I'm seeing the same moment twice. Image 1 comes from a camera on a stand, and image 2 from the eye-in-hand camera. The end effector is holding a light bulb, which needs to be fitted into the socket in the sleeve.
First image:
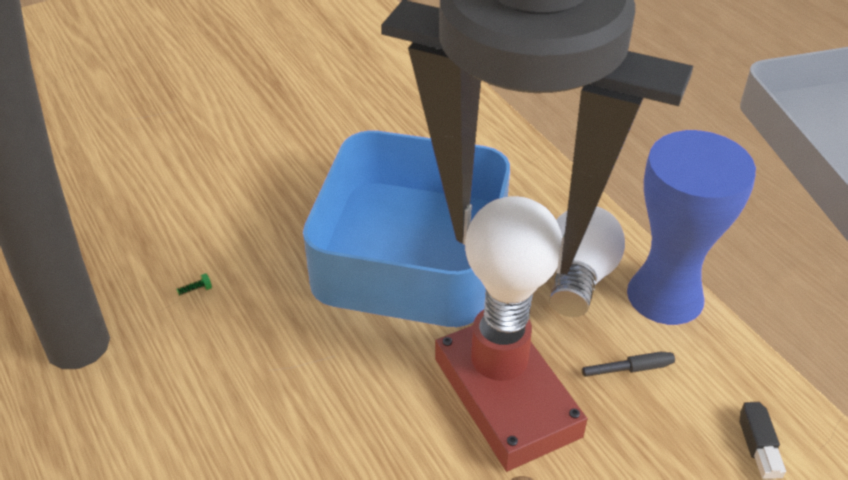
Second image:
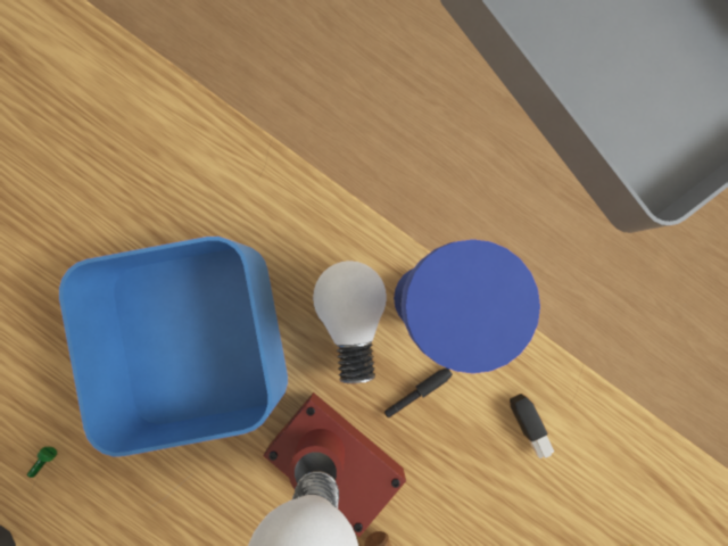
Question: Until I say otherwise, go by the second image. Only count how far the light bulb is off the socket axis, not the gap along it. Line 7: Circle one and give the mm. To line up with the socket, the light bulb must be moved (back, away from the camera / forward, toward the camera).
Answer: Forward, toward the camera, 3 mm
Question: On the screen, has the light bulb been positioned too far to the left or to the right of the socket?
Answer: It has been positioned too far to the right.
